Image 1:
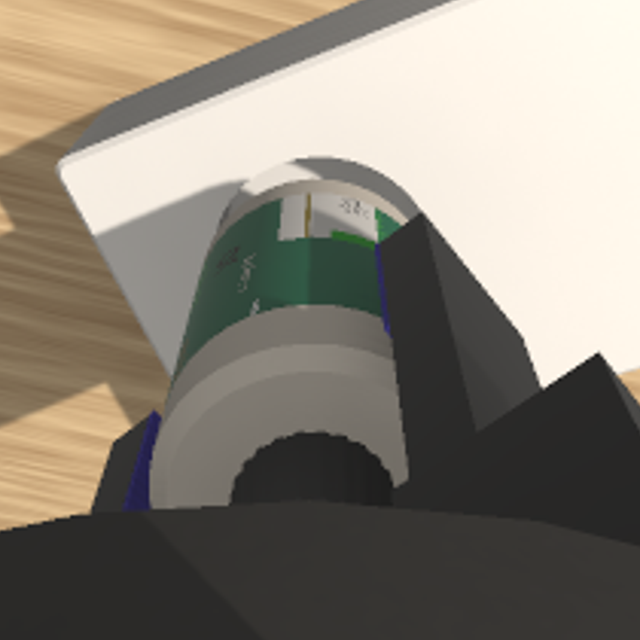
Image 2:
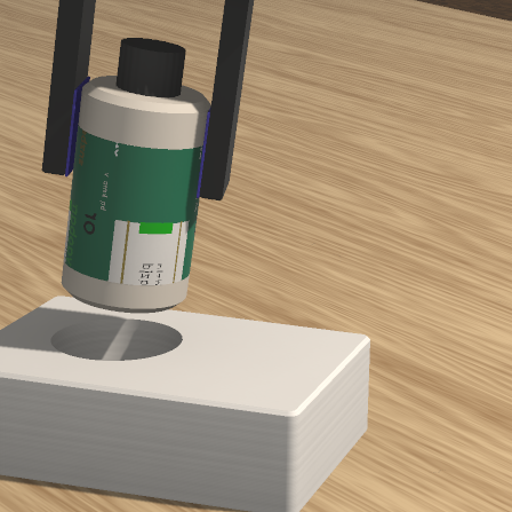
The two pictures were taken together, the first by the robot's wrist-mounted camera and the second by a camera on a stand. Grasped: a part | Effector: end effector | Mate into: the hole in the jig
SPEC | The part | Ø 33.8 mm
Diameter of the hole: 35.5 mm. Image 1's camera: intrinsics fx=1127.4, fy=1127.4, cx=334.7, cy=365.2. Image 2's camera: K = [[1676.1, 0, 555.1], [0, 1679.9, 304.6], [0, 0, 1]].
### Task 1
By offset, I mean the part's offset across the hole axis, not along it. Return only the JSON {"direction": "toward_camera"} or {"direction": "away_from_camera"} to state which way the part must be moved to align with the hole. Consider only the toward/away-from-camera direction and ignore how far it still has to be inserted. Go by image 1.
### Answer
{"direction": "away_from_camera"}

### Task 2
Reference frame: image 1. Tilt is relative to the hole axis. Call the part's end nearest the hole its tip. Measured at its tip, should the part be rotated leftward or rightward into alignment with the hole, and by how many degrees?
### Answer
Rightward, 5°

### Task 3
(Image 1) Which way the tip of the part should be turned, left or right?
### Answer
It should be turned to the right.

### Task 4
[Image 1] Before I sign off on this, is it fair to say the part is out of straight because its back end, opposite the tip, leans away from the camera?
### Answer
No
